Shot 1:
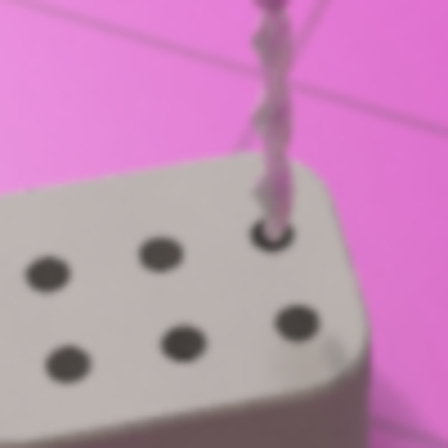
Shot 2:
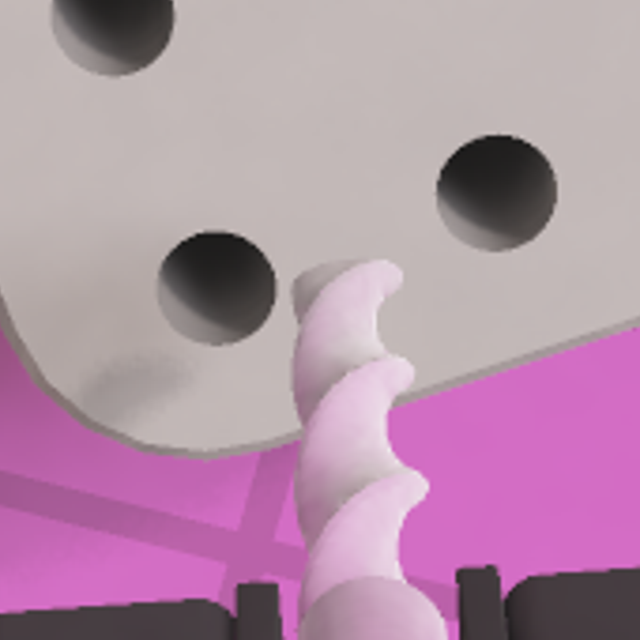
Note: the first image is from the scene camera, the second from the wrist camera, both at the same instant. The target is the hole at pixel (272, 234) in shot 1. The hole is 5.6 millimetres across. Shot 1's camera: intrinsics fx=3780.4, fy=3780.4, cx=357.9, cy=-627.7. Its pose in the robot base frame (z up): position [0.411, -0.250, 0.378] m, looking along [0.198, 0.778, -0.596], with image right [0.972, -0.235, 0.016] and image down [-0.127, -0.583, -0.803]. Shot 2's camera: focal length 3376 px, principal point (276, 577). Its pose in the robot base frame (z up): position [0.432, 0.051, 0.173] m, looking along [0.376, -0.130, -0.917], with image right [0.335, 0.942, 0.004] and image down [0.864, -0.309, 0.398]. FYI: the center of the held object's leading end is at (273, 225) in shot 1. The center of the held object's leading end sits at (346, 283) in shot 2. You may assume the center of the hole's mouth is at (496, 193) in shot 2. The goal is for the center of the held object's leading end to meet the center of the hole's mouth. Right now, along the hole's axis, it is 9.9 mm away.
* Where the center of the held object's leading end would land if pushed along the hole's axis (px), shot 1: (273, 281)
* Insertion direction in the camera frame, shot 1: [-0.02, 0.80, 0.60]
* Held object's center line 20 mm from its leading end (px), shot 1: (272, 108)
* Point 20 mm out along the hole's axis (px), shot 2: (527, 339)
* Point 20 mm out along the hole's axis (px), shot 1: (273, 120)

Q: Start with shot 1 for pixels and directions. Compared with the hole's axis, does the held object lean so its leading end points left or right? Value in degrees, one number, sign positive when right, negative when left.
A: +1

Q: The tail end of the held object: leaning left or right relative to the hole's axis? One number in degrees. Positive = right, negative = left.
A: -1

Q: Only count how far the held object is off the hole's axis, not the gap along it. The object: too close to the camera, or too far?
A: Too close

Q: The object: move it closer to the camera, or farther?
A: Farther
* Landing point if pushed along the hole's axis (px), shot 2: (341, 214)
